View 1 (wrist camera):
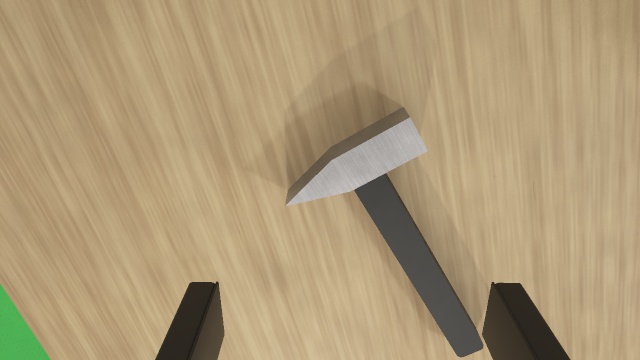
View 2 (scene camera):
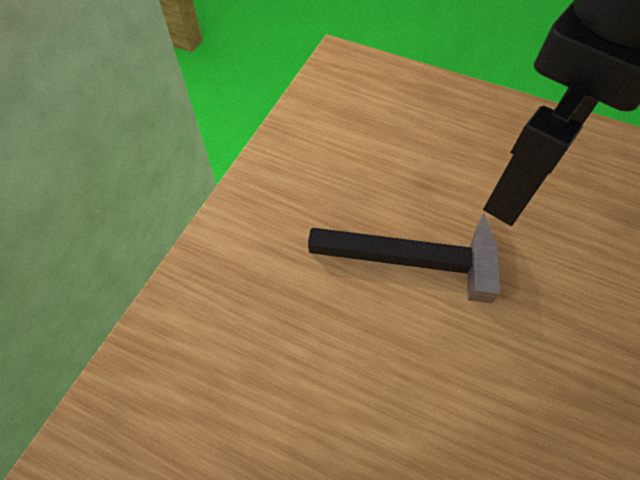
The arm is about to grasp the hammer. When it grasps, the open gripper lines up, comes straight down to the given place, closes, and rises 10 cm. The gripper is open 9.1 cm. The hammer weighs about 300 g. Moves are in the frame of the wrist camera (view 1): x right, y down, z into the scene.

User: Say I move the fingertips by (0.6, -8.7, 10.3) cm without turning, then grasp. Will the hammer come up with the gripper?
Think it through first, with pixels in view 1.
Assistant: Open fingertips: (272, 106) and (430, 105)
Their height above the table: 0.5 cm
Way in: clear.
The fingers overlap it by 1.8 cm from their tips.
They meet a corner or a slope.
That's too steep for friction to hold.
Answer: No

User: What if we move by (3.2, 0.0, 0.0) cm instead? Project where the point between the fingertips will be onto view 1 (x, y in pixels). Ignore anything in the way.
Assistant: (447, 308)

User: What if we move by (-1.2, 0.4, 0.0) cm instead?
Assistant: (318, 319)
